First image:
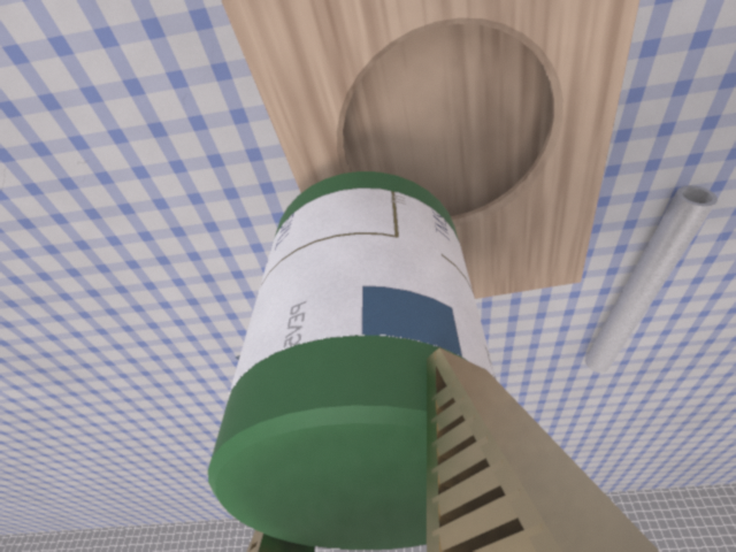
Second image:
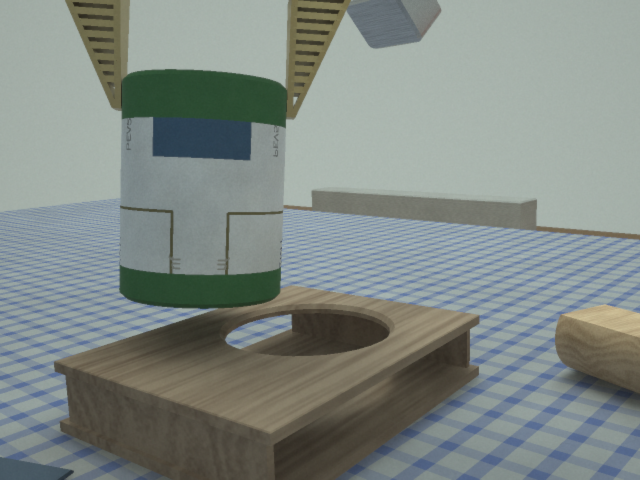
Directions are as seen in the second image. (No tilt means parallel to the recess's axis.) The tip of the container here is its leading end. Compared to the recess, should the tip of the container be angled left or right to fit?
Right.

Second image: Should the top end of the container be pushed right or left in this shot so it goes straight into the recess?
Left.

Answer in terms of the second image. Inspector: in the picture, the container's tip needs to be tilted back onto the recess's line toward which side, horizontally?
Right

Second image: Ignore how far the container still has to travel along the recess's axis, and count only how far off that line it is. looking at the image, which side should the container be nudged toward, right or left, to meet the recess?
right

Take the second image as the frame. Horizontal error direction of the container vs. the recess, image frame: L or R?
L

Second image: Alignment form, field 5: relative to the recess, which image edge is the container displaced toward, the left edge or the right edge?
Left edge

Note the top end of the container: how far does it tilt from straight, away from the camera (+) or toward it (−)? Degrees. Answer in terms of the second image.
4.5°
